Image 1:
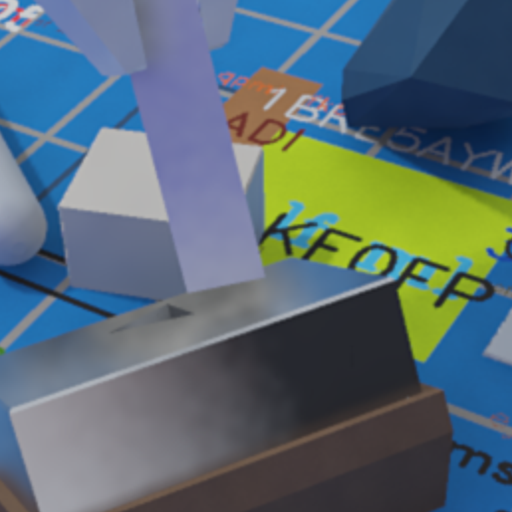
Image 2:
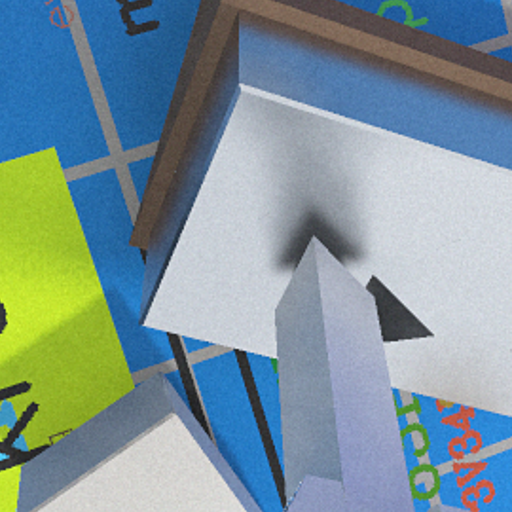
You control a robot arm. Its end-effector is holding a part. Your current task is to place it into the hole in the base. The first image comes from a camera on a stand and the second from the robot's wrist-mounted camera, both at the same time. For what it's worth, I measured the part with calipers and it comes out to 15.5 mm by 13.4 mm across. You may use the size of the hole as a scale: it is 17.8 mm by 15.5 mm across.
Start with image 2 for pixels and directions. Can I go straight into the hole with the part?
Not yet. Swing the part's tail end 2° away from the camera, pivoting on its tip. Move the part 8.2 mm right and 13.9 mm away from the camera. Then push it straight in.
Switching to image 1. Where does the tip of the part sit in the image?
(229, 278)
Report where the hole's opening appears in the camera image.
(157, 316)
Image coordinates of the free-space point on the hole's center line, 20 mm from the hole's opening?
(129, 219)
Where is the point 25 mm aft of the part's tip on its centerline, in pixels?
(197, 153)
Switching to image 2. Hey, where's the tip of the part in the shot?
(320, 281)
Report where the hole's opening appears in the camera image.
(378, 321)
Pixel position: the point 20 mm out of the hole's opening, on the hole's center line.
(393, 417)
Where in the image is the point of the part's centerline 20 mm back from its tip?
(332, 378)
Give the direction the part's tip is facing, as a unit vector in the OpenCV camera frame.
[-0.05, -0.59, 0.81]
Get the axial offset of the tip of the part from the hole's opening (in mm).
4.2
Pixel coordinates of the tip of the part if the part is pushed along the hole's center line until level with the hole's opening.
(319, 263)
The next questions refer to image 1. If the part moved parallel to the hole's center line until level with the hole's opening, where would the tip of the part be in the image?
(235, 299)
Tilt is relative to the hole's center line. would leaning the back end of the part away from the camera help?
yes
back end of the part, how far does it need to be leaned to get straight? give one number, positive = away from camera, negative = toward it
+2°
